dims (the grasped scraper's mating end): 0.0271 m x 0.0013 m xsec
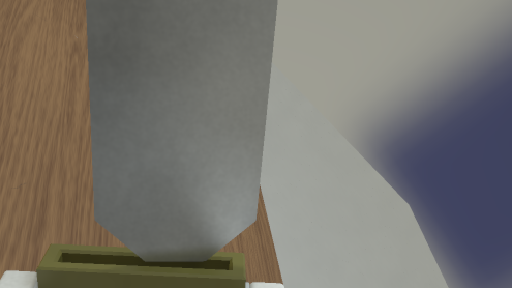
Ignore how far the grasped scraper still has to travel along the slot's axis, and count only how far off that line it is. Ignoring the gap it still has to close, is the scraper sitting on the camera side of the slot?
Yes
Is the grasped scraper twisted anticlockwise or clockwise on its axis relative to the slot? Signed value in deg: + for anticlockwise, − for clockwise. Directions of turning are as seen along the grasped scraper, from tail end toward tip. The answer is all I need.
8
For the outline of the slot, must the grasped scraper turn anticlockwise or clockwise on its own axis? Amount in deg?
Clockwise, 8 degrees
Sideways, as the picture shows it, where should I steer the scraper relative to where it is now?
Further left
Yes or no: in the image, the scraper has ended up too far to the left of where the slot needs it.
No
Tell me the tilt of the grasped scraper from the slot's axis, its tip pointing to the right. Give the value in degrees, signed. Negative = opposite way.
-1
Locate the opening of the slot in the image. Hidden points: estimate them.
(144, 259)
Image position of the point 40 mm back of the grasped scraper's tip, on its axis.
(182, 13)
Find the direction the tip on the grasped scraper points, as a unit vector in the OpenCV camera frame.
[-0.07, 0.87, 0.50]
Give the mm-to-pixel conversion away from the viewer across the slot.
2.7
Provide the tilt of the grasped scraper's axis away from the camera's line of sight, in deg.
62 degrees
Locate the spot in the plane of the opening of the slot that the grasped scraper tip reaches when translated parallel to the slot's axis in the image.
(175, 261)
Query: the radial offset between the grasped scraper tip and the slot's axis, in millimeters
5.4 mm
